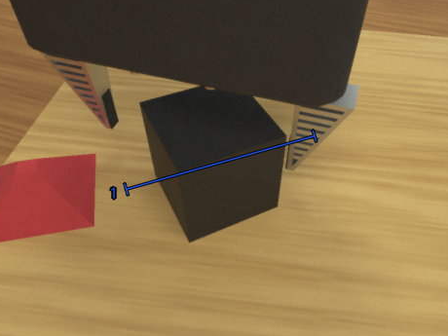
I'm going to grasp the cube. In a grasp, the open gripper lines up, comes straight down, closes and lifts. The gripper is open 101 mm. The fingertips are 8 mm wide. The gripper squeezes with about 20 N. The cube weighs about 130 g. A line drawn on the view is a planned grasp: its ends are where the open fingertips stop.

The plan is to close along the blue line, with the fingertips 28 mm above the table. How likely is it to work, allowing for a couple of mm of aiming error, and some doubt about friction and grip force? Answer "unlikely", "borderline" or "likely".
likely
